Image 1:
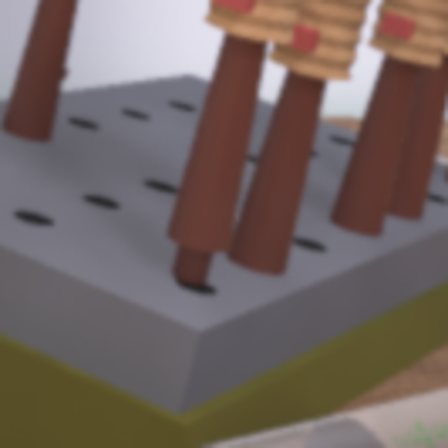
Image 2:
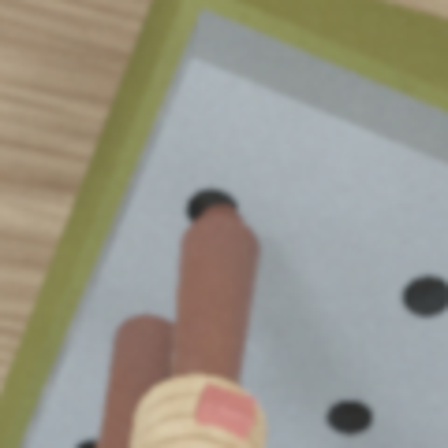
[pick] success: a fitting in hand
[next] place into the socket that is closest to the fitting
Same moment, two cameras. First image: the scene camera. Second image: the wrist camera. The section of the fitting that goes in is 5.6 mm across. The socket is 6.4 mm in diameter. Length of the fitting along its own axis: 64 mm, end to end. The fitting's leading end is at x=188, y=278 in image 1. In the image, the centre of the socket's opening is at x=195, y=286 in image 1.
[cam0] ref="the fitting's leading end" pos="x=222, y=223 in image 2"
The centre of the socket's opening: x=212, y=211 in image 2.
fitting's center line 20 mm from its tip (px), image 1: x=218, y=152
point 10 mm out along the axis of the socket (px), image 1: x=212, y=223
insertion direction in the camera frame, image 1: [-0.23, 0.96, 0.16]
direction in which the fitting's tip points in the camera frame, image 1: [-0.21, 0.96, 0.16]
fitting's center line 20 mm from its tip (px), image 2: x=212, y=319
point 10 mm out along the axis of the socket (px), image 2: x=205, y=257
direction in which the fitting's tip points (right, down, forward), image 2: [0.06, -0.70, 0.71]
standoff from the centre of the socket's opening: 0.05 cm
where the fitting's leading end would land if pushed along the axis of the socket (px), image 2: x=223, y=221
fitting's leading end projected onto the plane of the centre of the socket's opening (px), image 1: x=188, y=281
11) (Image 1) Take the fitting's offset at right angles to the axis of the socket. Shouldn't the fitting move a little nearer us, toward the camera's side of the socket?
Yes
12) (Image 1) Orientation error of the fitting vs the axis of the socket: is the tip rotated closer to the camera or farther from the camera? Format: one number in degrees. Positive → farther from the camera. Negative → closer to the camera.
0
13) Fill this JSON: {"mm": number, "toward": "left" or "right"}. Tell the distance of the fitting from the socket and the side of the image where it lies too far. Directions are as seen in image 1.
{"mm": 1.3, "toward": "left"}
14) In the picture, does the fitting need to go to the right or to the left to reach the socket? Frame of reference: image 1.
It needs to go to the right.
